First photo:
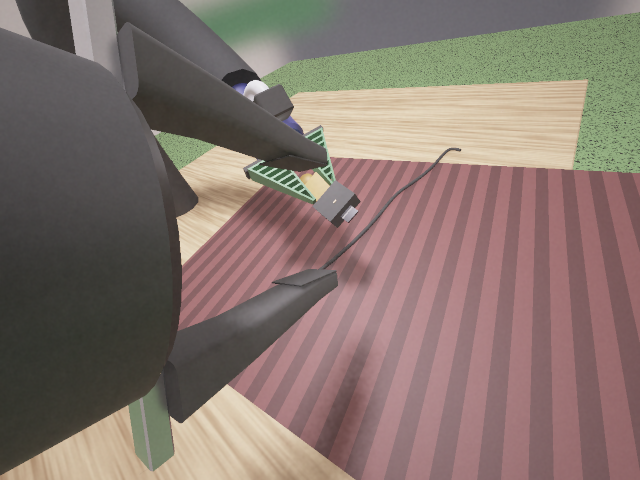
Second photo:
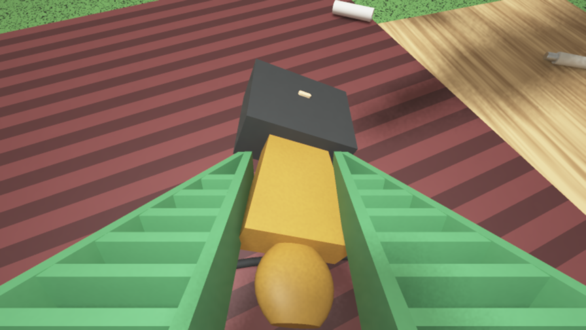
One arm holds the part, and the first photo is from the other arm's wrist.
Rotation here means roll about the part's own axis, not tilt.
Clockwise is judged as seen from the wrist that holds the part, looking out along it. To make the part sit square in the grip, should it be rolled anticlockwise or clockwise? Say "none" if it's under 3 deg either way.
anticlockwise
